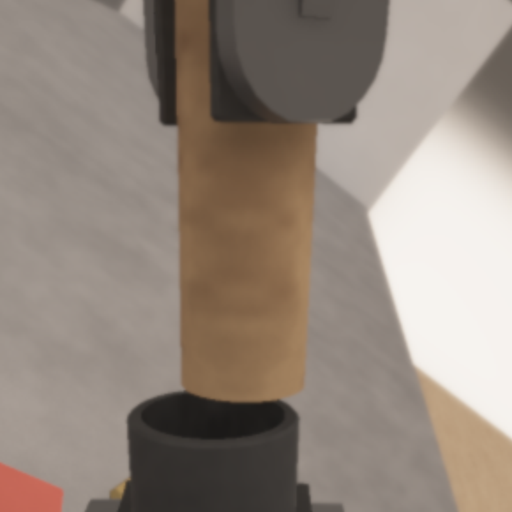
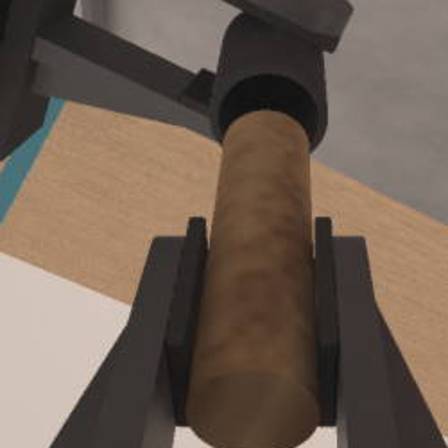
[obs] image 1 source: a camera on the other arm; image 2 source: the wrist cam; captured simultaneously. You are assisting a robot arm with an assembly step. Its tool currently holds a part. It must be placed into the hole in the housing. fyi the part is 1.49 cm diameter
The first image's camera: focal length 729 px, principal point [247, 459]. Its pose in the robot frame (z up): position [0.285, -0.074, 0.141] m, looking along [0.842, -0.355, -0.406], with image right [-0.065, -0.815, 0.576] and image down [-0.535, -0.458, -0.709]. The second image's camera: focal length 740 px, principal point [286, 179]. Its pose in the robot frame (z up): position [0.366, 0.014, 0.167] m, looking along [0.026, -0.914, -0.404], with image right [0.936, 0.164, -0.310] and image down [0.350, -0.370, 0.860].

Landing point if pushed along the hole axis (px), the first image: [242, 410]
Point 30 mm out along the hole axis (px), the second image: [262, 224]
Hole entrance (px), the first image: [213, 413]
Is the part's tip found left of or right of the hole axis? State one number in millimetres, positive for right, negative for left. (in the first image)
3.5
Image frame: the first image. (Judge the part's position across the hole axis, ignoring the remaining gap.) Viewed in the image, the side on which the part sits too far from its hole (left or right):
Right
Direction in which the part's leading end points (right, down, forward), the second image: [0.00, -0.57, 0.82]
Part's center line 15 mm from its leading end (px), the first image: [245, 254]
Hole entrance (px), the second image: [268, 119]
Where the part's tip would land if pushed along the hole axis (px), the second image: [266, 137]
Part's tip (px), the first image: [242, 382]
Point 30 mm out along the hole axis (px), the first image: [211, 143]
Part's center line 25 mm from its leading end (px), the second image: [261, 239]
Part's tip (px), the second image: [266, 148]
